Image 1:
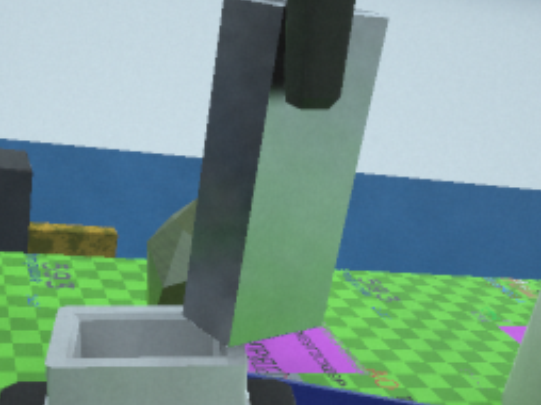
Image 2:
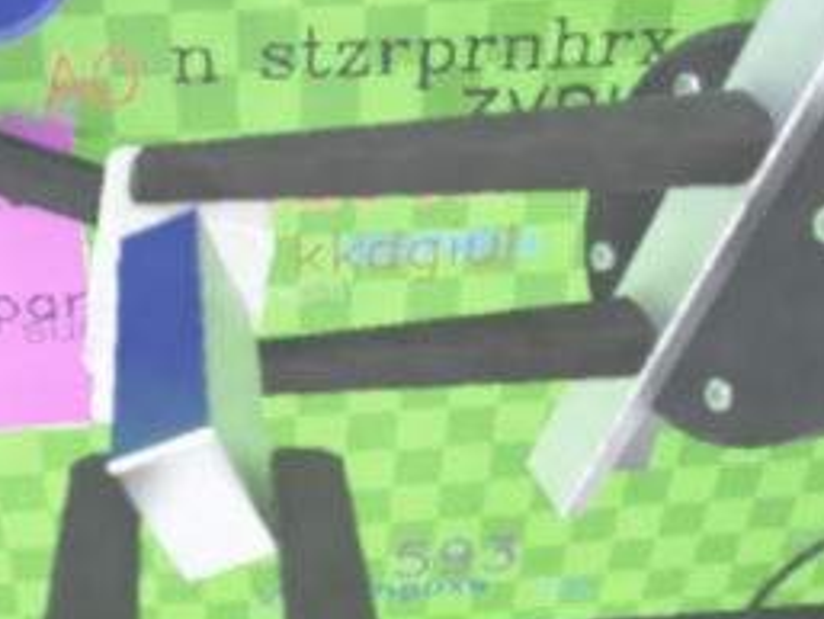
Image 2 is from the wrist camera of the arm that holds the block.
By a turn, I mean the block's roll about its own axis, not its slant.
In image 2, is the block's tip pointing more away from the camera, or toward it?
away

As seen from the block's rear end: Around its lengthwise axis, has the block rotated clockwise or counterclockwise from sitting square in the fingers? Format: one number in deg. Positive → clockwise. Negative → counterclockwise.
-23
